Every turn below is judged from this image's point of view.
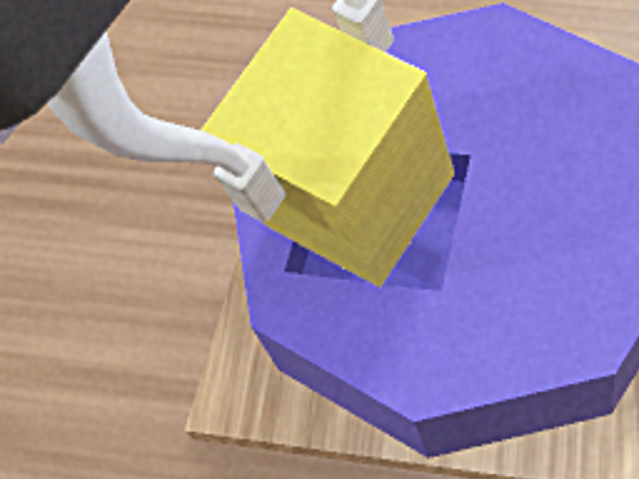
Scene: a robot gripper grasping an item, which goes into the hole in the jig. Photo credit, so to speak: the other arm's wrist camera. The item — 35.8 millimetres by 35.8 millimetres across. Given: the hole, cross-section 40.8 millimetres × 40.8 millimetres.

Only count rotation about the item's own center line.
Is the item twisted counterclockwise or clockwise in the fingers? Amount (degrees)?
0.0°
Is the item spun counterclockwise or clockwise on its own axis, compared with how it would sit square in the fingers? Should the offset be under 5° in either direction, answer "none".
none
